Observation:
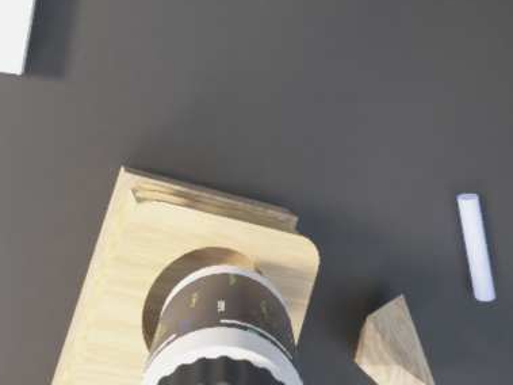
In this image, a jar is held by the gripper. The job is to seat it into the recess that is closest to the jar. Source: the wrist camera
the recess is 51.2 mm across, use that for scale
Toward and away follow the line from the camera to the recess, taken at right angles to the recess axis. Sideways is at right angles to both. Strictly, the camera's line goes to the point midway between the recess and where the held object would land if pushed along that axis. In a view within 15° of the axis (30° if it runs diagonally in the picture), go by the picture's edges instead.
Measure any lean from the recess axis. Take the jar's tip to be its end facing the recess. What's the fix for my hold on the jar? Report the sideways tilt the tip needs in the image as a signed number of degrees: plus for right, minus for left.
-14.8°

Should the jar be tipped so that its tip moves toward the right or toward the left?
Its tip should move toward the left.

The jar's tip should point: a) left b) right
a

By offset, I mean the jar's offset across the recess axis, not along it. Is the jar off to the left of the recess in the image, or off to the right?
It's off to the right.

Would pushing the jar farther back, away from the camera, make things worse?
Yes

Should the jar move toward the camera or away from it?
toward

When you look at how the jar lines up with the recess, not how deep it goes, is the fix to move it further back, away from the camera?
No
